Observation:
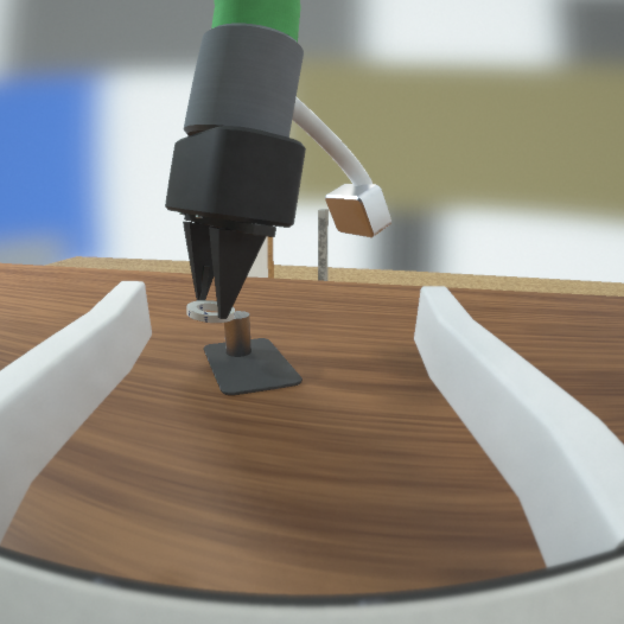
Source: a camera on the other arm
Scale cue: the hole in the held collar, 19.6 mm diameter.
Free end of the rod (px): [236, 314]
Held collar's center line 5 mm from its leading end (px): [211, 307]
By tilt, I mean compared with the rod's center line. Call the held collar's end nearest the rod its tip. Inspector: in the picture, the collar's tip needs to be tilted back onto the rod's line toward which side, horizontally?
Right
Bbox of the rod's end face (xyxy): [223, 311, 249, 318]
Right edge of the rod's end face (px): [249, 314]
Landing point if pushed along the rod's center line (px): [210, 319]
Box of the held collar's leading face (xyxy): [186, 307, 234, 323]
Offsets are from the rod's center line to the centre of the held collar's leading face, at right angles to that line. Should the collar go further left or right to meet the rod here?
right
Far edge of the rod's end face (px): [236, 311]
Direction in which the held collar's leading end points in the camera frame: [-0.14, 0.97, 0.21]
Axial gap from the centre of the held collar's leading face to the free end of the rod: 3.4 mm
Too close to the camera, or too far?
Too close.
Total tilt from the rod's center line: 8.0 deg
